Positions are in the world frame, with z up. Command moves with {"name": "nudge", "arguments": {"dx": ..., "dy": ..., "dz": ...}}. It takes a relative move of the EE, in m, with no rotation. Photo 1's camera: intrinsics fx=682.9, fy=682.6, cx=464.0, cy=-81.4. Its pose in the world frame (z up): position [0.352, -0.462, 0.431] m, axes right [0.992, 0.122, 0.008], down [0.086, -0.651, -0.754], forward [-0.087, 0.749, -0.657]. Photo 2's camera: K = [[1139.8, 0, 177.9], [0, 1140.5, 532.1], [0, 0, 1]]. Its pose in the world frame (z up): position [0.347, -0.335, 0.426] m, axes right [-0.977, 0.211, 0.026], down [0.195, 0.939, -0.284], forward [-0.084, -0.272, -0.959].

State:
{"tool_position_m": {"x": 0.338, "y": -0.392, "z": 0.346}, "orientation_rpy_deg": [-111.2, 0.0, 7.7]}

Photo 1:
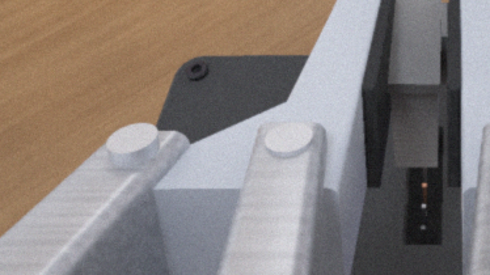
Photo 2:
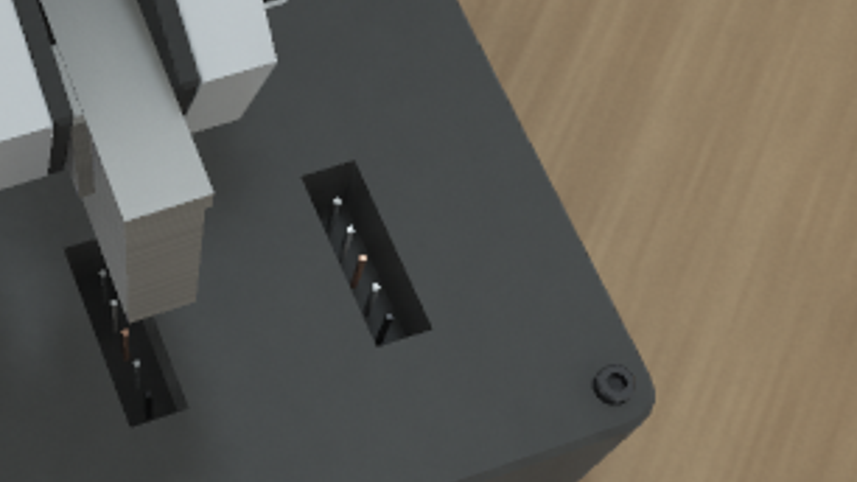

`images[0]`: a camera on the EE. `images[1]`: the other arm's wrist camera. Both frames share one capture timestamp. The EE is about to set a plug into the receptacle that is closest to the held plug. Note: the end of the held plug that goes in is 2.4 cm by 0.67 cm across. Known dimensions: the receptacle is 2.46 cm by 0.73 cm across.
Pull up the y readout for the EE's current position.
-0.392
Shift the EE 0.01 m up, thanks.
{"name": "nudge", "arguments": {"dx": 0.000, "dy": 0.000, "dz": 0.010}}
